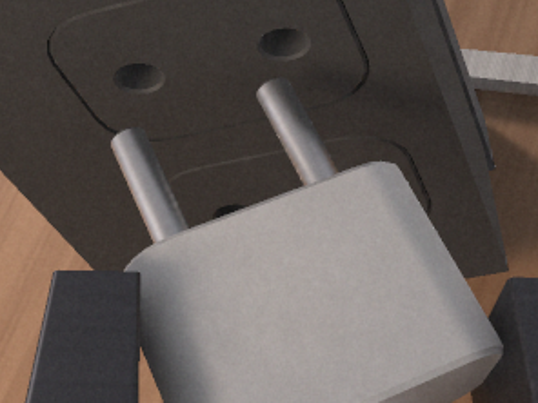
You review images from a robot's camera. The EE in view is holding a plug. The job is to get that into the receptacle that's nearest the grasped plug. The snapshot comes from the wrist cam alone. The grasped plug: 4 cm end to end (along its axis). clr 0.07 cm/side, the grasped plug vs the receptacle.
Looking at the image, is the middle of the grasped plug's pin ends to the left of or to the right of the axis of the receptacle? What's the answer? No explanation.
Left

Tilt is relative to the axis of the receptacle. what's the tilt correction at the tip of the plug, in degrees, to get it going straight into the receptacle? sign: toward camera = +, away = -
-6°

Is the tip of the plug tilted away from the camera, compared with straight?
No

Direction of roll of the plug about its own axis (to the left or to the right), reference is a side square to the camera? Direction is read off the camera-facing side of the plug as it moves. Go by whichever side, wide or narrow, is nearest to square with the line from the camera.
Right

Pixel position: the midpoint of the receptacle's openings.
[210, 62]

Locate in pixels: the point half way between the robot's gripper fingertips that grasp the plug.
[313, 320]

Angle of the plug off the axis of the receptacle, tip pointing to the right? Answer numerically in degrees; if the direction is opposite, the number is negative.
-22

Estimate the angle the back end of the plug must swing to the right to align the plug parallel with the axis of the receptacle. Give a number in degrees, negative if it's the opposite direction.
-22

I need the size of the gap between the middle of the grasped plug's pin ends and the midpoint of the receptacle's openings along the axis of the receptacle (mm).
6.7 mm

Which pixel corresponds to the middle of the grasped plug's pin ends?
[199, 109]

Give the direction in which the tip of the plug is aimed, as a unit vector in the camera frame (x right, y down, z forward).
[-0.39, -0.74, 0.54]

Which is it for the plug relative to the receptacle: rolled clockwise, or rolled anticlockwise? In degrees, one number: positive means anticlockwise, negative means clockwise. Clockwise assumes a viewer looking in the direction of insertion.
-23

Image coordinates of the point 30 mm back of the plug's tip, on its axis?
[312, 336]

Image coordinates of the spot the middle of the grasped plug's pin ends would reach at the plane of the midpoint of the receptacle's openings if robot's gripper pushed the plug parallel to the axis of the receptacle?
[198, 64]
